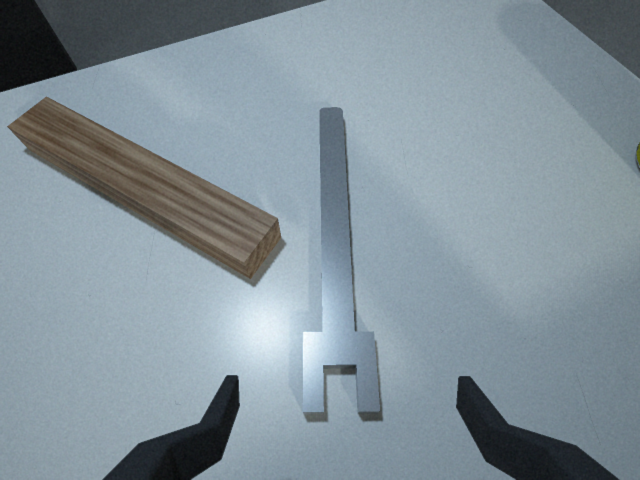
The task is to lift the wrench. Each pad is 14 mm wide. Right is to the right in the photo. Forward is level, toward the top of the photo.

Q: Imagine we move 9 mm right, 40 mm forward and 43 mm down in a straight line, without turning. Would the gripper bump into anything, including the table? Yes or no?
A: No
